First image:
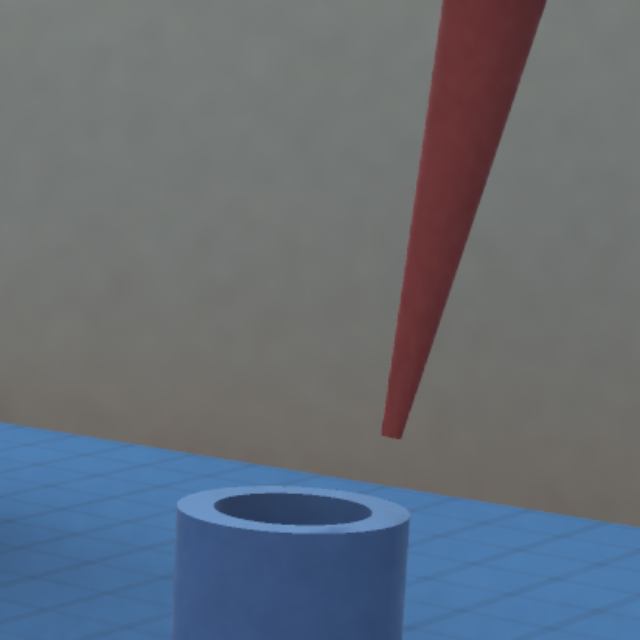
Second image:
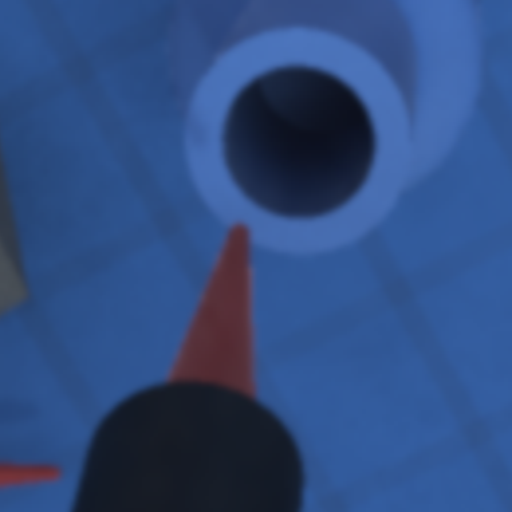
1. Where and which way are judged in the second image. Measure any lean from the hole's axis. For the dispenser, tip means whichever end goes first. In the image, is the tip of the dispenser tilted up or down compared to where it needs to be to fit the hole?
up

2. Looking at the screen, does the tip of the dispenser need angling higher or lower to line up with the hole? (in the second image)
Lower

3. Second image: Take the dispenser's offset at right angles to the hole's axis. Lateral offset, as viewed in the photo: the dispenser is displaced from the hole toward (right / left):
Left

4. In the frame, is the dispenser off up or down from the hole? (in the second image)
down

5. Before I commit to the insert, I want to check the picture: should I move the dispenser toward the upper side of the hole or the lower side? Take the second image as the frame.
Move it toward the upper side in the picture.
